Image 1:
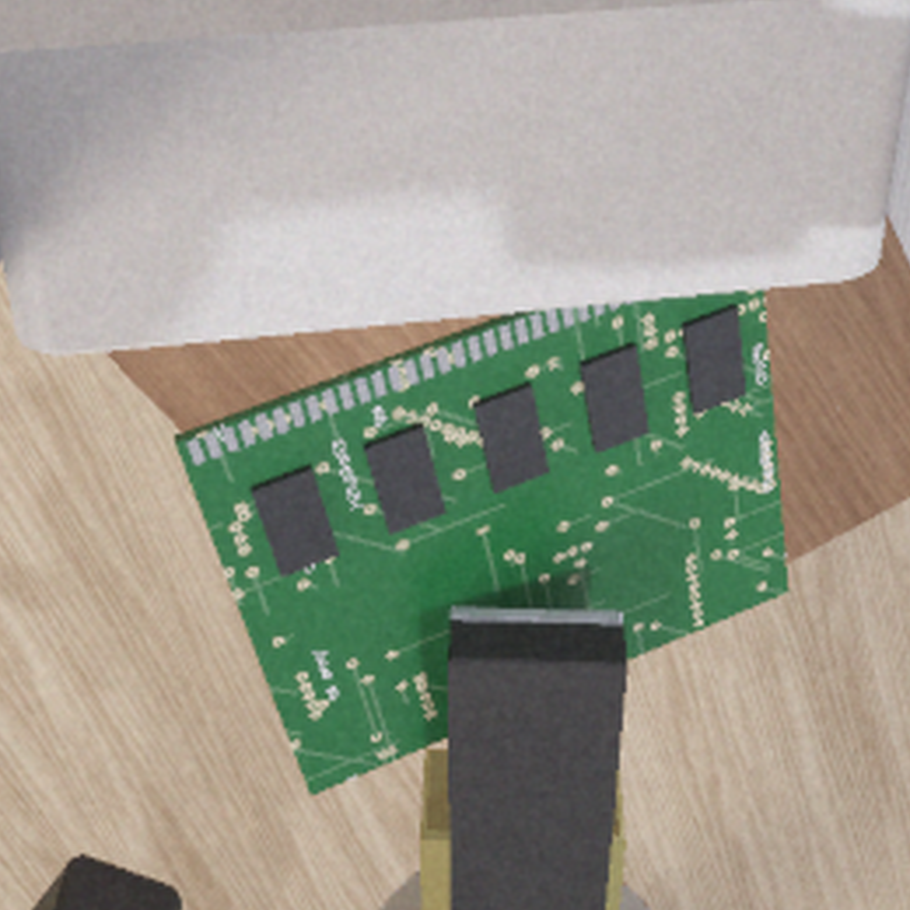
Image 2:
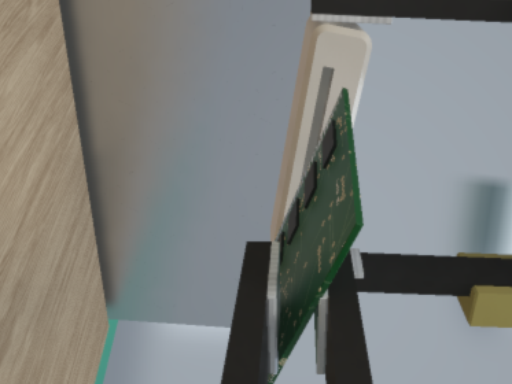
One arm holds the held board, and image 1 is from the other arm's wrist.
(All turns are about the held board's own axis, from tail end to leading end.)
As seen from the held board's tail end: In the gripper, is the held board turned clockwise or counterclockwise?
clockwise

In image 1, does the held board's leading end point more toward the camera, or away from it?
toward
